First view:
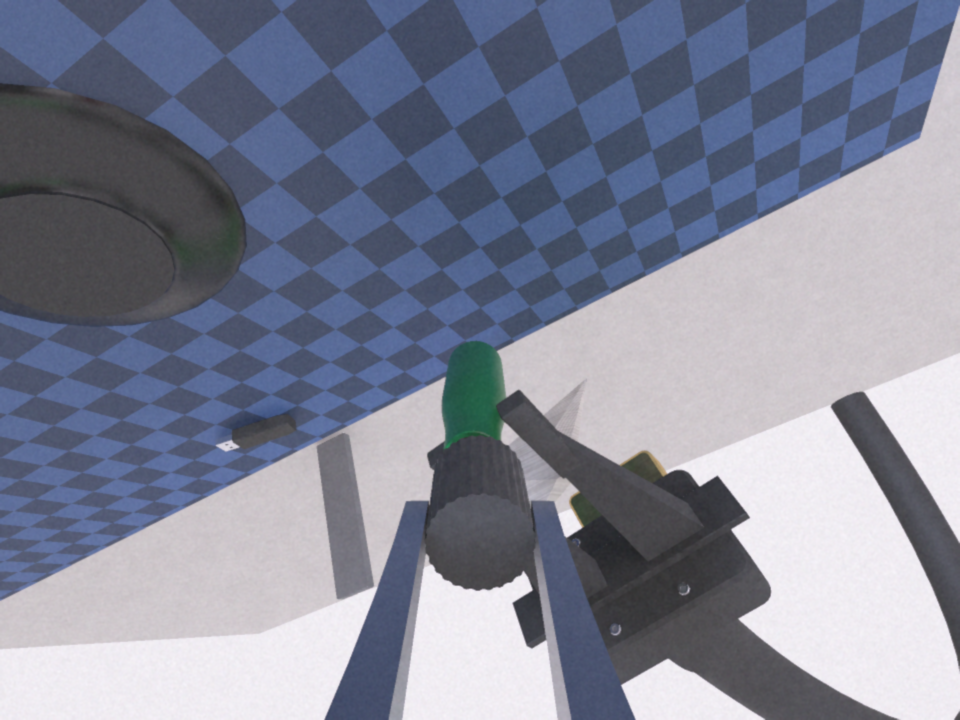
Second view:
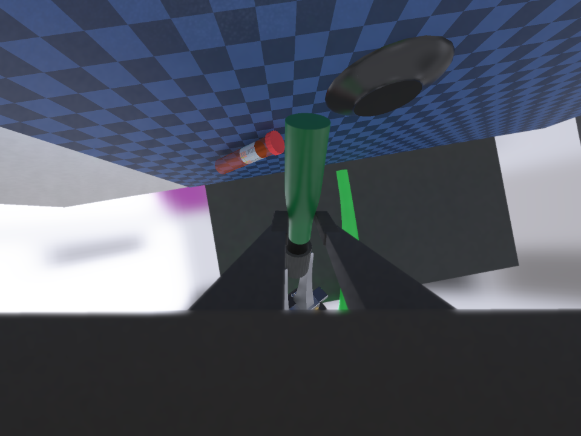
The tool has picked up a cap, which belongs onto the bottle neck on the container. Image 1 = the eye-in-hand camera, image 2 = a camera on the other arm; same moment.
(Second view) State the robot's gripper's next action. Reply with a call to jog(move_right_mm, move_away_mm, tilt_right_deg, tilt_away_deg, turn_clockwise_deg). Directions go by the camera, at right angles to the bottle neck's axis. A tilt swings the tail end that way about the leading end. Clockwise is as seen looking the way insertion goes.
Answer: jog(1.2, 1.1, 1, 0, 0)

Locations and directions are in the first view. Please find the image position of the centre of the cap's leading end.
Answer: x=478, y=476

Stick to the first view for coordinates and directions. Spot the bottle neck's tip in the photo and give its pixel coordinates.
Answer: x=472, y=459

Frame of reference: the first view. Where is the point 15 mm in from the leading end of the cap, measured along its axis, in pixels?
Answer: x=479, y=507

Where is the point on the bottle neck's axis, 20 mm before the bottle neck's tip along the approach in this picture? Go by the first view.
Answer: x=471, y=496

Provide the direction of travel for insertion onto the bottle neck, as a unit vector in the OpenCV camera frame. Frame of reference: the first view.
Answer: [0.00, -0.28, 0.96]

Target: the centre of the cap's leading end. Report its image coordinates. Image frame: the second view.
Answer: x=297, y=245

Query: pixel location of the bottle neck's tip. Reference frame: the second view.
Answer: x=299, y=236

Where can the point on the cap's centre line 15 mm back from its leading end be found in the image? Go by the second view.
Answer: x=296, y=257

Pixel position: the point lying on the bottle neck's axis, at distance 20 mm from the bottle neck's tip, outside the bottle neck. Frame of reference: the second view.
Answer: x=298, y=252

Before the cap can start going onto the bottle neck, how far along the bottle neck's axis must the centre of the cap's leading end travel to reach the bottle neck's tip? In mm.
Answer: 10.2 mm

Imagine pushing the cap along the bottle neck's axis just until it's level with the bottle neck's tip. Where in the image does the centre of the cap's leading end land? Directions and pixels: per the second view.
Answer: x=297, y=237

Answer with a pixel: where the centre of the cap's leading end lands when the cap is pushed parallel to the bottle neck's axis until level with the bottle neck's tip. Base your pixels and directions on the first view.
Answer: x=478, y=459

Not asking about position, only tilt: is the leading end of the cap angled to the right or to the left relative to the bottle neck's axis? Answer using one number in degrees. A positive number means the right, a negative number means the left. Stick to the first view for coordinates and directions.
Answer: -1
